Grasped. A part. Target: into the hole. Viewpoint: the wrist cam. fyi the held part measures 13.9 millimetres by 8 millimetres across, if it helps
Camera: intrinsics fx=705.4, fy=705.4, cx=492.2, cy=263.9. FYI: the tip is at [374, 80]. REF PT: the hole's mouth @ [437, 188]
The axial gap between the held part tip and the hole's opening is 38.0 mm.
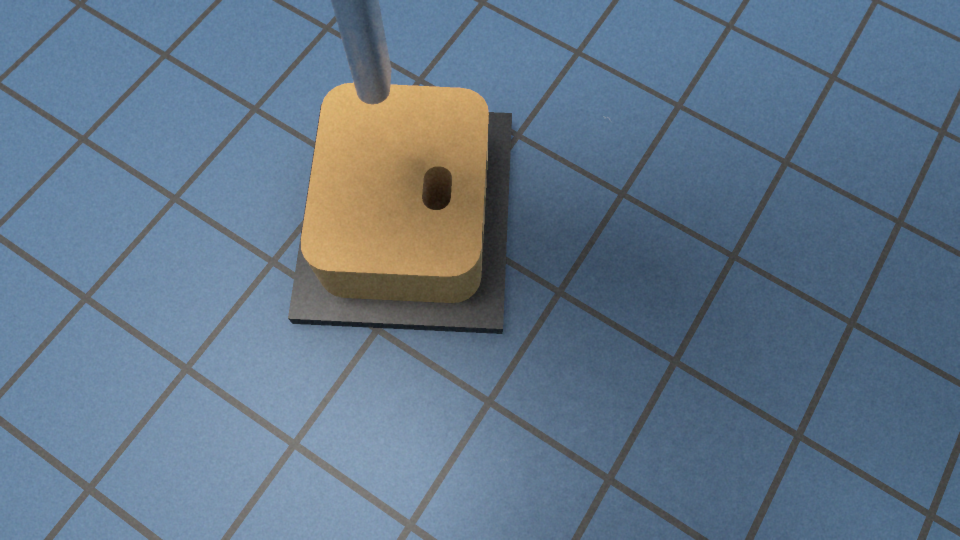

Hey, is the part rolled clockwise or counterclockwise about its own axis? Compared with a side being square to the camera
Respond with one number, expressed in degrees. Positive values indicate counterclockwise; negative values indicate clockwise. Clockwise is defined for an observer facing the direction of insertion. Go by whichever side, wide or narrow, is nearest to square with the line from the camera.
-15
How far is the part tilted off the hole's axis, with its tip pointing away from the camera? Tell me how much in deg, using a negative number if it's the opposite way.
-1
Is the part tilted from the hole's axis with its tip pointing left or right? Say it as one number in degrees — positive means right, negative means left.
0
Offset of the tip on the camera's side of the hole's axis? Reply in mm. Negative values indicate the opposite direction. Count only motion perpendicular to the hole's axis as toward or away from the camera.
-12
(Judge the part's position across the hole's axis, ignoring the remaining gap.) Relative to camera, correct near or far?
Near
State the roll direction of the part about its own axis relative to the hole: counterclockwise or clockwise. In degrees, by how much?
2° counterclockwise
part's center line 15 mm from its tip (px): [364, 39]
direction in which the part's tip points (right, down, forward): [-0.02, 0.36, 0.93]
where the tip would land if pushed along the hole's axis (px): [392, 157]
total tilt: 1°
